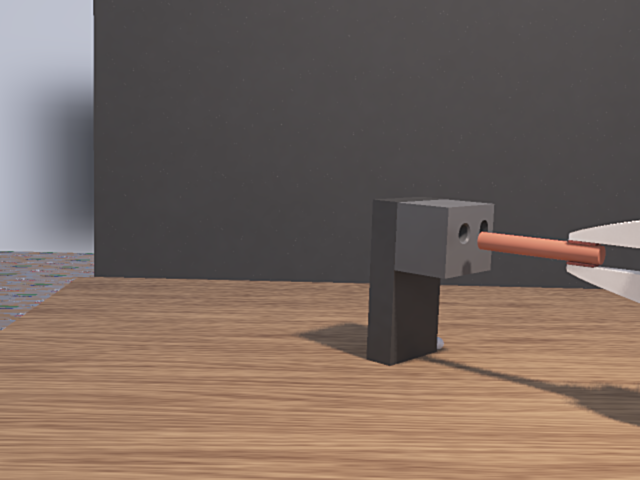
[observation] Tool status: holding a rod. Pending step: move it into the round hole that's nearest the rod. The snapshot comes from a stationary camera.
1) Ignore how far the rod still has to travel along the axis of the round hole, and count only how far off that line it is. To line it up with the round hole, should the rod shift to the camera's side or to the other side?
the camera's side
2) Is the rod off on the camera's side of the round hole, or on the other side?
the other side
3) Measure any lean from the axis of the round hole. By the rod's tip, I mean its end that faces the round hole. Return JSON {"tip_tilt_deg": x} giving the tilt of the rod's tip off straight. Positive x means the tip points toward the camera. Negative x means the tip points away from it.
{"tip_tilt_deg": 3}
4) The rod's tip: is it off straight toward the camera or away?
Toward, by 3°.
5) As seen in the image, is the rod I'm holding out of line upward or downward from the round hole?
downward
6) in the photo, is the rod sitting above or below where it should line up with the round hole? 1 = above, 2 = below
2
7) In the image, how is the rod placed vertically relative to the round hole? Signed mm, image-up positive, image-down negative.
-3.9 mm
